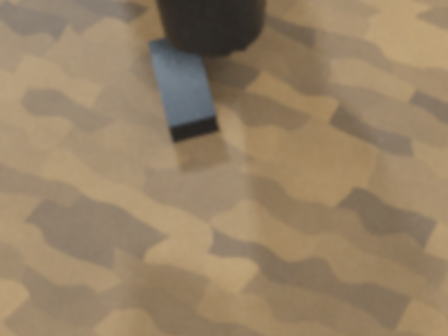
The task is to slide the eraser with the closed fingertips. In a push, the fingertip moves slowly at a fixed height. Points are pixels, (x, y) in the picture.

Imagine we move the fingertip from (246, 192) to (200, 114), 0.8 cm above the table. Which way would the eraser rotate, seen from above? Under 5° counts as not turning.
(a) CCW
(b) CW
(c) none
c
